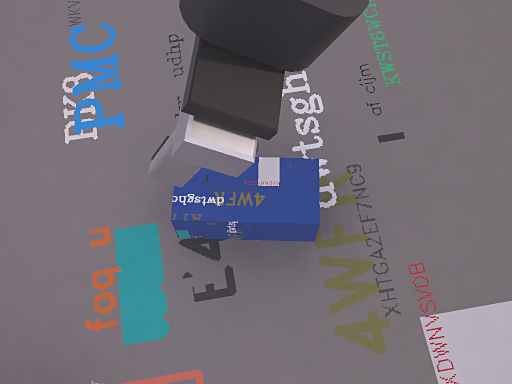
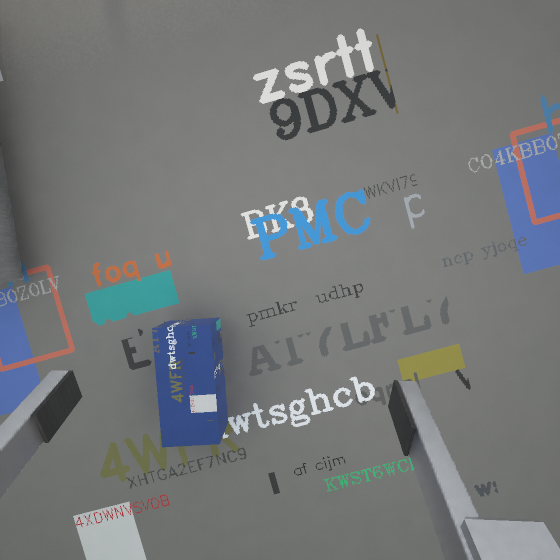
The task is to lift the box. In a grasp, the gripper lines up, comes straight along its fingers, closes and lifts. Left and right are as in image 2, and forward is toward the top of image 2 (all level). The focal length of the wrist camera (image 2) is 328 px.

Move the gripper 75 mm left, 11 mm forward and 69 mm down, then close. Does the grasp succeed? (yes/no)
no

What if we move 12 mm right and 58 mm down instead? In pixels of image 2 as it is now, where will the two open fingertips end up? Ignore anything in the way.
[169, 345] and [378, 351]

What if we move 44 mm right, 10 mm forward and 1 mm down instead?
[201, 356] and [517, 365]

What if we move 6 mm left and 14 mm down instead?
[86, 370] and [364, 379]
